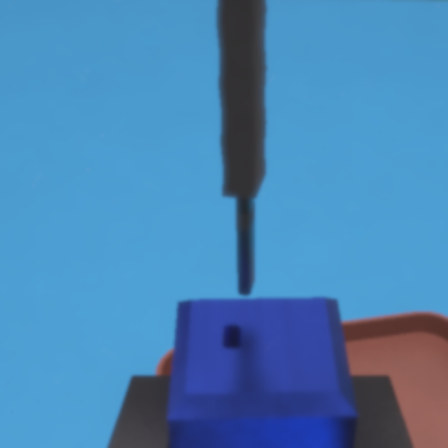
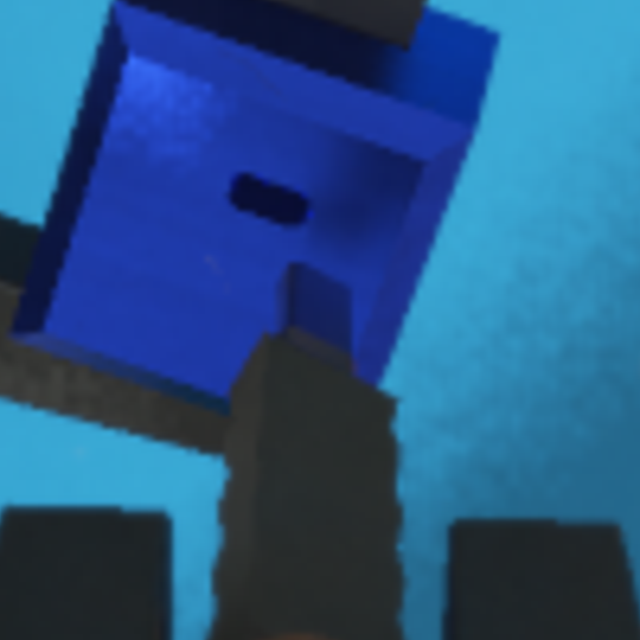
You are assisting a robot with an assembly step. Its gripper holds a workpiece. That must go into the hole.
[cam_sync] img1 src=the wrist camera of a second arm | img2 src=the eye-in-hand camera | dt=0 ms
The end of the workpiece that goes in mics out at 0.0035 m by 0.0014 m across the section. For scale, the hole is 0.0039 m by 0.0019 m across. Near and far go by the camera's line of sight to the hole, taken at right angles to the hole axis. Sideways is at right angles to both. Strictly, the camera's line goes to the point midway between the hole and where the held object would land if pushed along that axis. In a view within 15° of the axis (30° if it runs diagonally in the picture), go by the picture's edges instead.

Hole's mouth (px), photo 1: (232, 335)
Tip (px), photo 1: (246, 288)
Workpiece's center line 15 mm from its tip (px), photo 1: (244, 154)
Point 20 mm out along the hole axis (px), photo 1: (227, 169)
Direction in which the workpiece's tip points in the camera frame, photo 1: [0.00, 0.84, 0.54]
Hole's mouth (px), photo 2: (268, 202)
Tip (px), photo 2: (316, 283)
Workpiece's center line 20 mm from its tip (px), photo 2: (311, 482)
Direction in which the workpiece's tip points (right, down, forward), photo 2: [0.03, -0.41, 0.91]
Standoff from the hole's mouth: 3.7 mm
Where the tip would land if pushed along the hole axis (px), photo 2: (326, 256)
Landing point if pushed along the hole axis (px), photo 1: (246, 314)

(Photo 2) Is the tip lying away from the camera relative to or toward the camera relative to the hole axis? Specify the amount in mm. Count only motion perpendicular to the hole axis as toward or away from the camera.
Away, 1.4 mm

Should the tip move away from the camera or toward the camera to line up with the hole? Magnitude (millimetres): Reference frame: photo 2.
Toward, 1.4 mm

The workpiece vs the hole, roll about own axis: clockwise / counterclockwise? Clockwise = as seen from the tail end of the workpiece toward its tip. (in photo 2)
Clockwise

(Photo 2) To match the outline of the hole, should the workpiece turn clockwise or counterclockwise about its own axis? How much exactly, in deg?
Counterclockwise, 11°

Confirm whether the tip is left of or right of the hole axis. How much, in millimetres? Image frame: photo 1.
Right, 1.6 mm
